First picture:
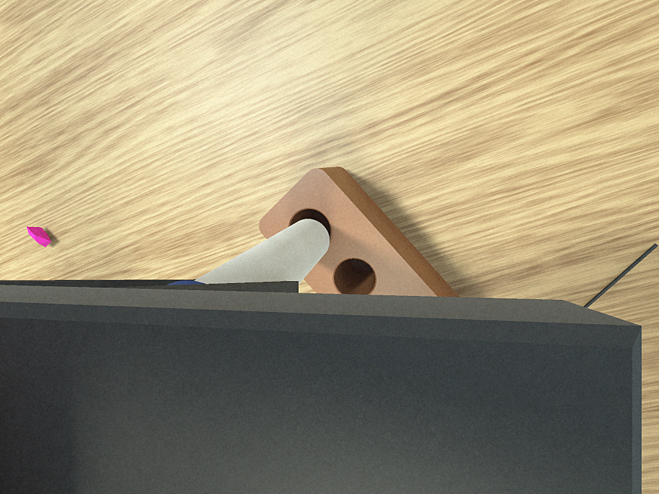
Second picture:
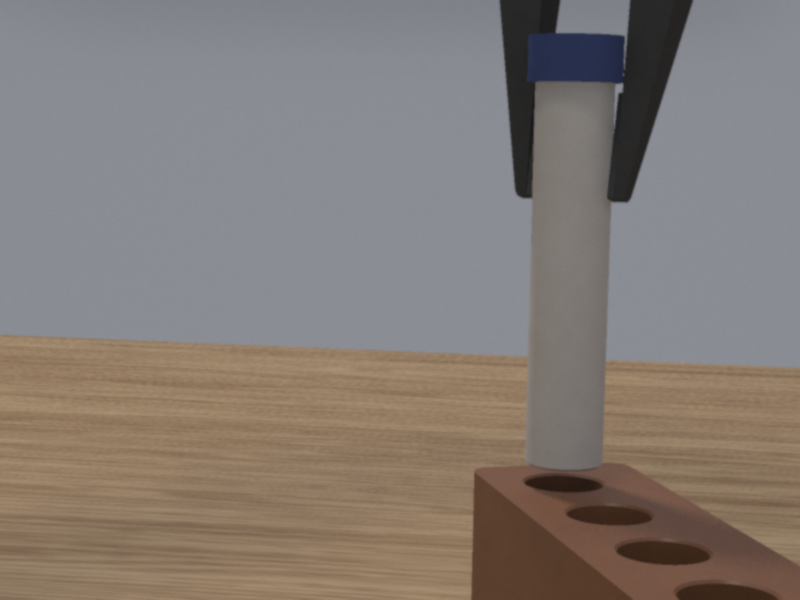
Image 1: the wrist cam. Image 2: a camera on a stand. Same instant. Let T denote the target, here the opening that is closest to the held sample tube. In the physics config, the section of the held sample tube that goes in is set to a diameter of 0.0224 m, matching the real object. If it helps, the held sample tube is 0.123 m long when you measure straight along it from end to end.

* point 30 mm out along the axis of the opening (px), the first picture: (293, 241)
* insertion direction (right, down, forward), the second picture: [-0.02, 0.99, 0.12]
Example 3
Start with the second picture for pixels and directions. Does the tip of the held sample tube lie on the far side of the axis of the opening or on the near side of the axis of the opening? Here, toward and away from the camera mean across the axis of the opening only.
near side
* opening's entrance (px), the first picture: (309, 230)
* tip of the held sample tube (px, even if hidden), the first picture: (309, 239)
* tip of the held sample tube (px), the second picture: (563, 464)
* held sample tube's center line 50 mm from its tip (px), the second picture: (568, 292)
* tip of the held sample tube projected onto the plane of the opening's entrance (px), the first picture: (312, 237)
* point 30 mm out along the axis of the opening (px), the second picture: (566, 381)
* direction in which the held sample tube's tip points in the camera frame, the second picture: [-0.02, 0.99, 0.12]
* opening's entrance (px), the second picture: (563, 482)
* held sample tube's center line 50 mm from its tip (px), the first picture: (277, 265)
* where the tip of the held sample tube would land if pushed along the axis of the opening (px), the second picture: (562, 485)
